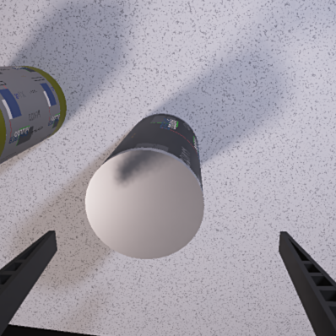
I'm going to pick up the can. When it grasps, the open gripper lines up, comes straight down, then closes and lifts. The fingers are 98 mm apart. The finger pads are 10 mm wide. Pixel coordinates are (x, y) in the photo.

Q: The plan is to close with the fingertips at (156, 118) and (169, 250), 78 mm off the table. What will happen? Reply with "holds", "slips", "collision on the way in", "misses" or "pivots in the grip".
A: holds
